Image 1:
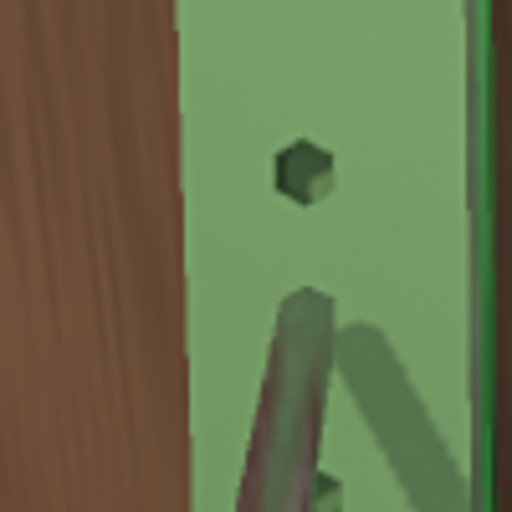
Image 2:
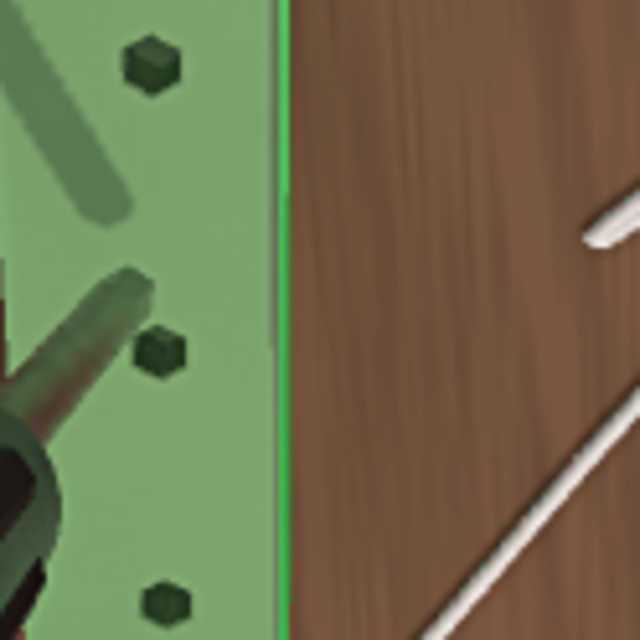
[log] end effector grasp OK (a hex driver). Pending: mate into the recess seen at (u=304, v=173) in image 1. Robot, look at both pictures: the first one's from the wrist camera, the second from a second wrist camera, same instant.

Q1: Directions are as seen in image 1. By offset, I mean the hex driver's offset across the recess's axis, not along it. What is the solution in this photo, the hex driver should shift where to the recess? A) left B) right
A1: A
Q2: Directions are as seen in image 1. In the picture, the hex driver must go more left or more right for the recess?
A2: More left
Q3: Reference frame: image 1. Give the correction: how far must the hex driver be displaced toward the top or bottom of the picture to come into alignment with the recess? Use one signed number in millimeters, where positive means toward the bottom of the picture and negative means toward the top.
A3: -14 mm
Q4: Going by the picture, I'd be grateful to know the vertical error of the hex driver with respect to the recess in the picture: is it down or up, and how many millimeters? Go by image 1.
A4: Down, 14 mm
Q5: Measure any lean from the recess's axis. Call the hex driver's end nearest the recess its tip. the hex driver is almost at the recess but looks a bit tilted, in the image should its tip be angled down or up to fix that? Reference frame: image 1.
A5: its tip should be angled down.
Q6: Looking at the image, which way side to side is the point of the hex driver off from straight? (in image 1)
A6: Left
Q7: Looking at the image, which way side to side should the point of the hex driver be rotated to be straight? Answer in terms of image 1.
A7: Right
